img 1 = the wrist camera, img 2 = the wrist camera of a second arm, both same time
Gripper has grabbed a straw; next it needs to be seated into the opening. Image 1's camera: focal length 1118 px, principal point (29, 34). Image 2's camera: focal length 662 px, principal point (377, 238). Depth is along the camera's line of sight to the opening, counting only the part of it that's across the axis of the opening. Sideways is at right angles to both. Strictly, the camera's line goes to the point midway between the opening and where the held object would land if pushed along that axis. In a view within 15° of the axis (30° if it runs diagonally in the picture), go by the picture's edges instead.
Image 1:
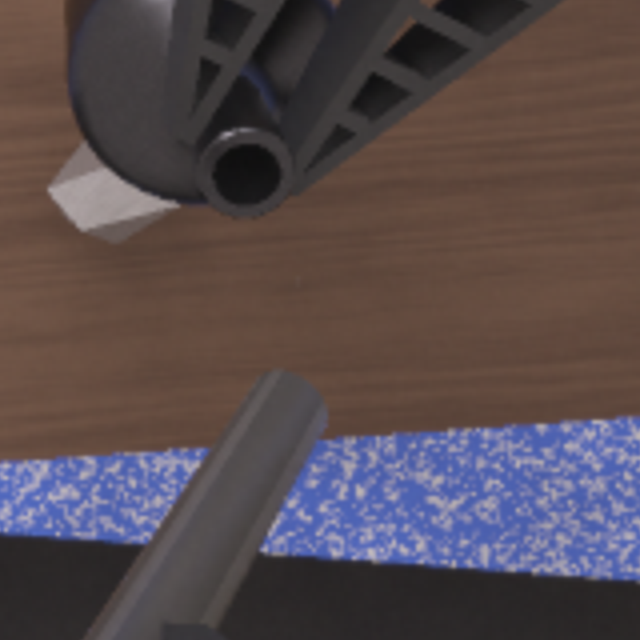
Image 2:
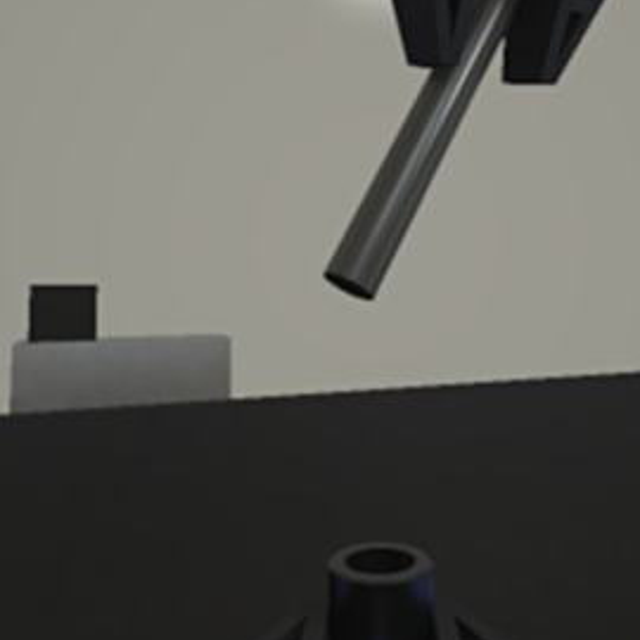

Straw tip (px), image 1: (288, 406)
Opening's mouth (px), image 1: (247, 174)
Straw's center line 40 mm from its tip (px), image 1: (170, 603)
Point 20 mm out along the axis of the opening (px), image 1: (268, 228)
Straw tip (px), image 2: (348, 286)
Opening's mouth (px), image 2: (380, 560)
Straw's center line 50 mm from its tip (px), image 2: (450, 86)
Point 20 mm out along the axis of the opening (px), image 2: (379, 435)
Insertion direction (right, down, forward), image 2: [0.01, 0.99, -0.11]
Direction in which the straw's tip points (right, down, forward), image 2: [-0.43, 0.84, -0.33]
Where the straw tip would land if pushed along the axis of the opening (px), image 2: (348, 533)
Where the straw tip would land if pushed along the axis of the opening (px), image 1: (237, 249)

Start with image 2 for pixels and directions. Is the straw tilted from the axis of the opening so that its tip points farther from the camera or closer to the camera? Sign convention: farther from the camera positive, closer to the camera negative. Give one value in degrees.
-14.7

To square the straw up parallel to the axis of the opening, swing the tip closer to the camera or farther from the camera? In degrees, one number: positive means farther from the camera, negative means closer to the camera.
14.7

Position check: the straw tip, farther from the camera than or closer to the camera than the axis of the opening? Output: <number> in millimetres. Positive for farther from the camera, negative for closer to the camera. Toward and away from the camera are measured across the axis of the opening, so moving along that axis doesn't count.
13.3
